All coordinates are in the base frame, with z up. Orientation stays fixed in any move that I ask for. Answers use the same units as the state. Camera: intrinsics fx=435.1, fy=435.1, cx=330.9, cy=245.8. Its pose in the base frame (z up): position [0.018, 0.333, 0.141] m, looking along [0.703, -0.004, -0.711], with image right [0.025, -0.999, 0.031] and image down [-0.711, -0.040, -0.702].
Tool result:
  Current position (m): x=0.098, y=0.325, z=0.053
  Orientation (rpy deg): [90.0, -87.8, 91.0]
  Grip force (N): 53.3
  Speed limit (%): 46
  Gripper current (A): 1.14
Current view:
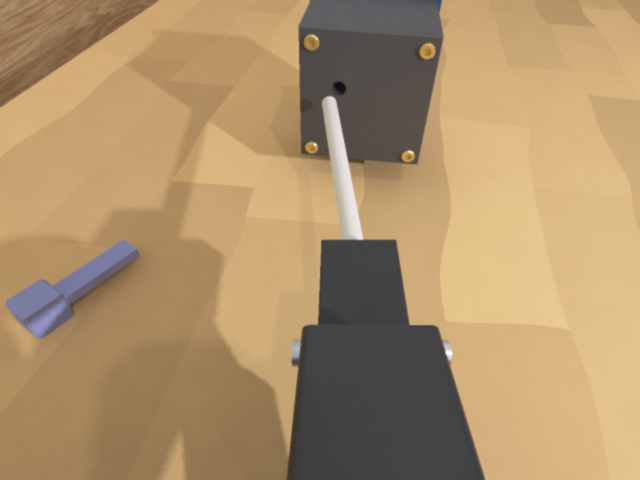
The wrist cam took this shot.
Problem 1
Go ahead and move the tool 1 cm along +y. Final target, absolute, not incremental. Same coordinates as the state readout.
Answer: x=0.098, y=0.335, z=0.053
